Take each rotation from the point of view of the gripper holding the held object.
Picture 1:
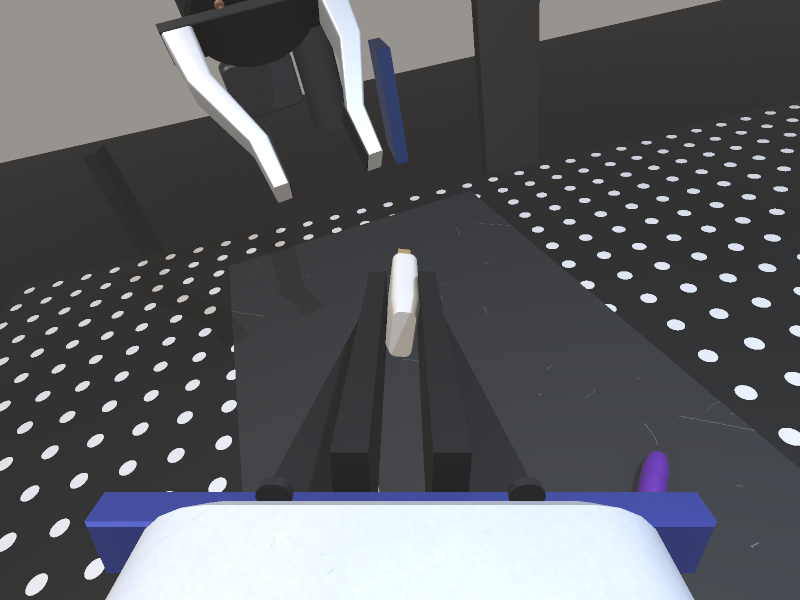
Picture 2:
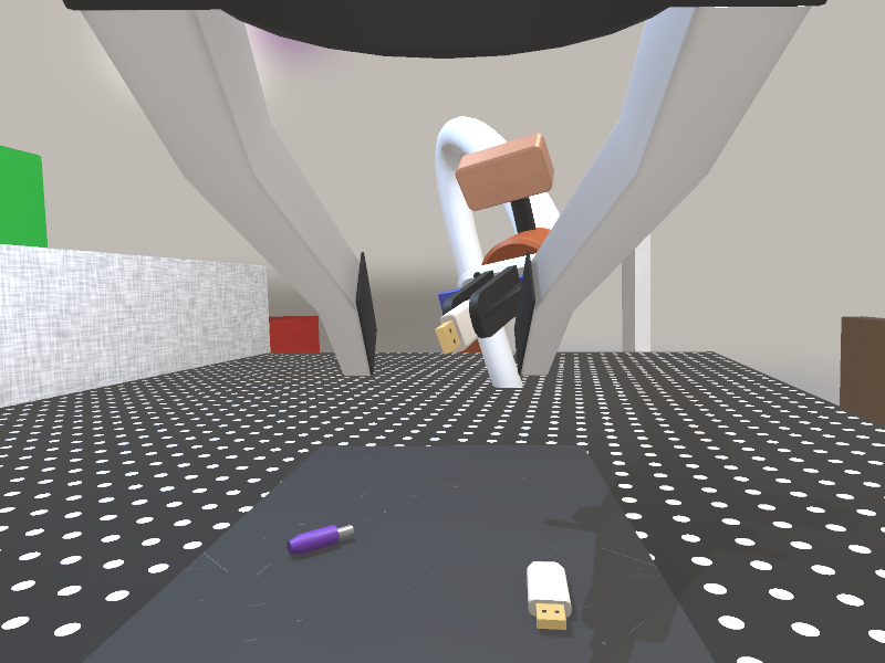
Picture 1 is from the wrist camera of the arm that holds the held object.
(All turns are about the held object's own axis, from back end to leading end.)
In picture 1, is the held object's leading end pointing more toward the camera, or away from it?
away

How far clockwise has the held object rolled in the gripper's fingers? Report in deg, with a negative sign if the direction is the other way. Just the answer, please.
7
